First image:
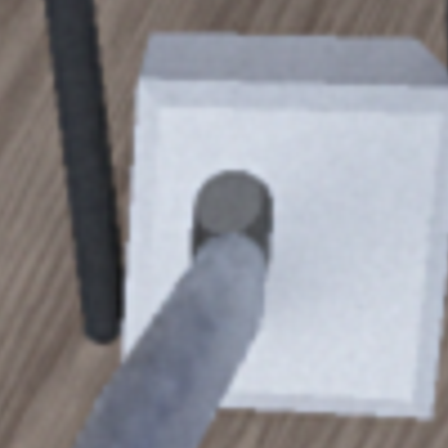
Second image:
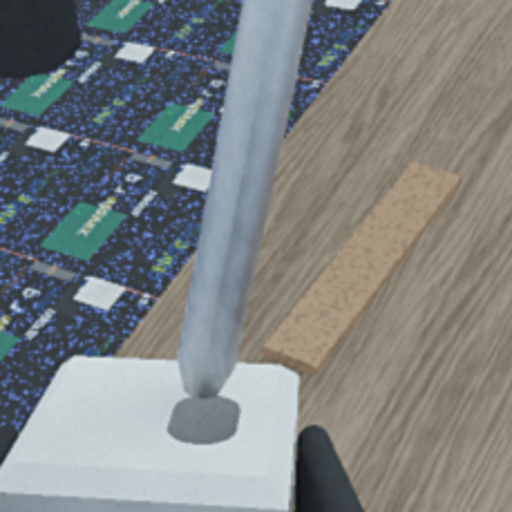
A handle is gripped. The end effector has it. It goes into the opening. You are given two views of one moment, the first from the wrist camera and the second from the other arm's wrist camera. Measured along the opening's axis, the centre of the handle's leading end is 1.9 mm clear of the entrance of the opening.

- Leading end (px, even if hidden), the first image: (236, 279)
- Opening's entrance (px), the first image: (231, 234)
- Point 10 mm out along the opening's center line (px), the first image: (232, 253)
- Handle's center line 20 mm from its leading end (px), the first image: (198, 341)
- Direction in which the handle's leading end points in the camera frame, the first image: [0.36, -0.37, 0.86]
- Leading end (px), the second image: (201, 387)
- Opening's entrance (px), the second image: (204, 418)
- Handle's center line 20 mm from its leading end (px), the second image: (235, 218)
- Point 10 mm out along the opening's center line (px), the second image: (204, 336)
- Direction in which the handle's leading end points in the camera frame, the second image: [-0.17, 0.92, 0.36]
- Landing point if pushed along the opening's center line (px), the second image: (201, 402)
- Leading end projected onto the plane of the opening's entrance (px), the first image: (236, 275)
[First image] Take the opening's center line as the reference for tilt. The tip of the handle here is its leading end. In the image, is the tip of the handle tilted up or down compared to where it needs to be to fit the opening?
up
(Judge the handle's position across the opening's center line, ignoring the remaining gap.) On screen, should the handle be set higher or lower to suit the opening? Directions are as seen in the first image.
higher
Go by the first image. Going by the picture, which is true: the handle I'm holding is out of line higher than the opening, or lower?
lower
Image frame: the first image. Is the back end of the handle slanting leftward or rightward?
It slants leftward.
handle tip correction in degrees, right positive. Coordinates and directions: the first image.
-10
